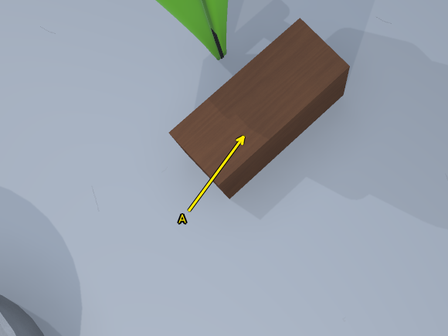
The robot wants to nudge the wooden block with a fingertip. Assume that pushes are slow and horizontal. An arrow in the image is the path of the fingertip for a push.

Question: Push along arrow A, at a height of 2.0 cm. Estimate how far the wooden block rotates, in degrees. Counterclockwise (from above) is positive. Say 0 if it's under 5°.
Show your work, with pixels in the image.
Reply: The push goes from [189, 210] to [243, 136].
In the image, it goes mostly up.
The center of mass is at [263, 112].
The push's line passes through the center of mass.
Pushing up, through the center of mass, slides it with almost no turn.
Answer: 0
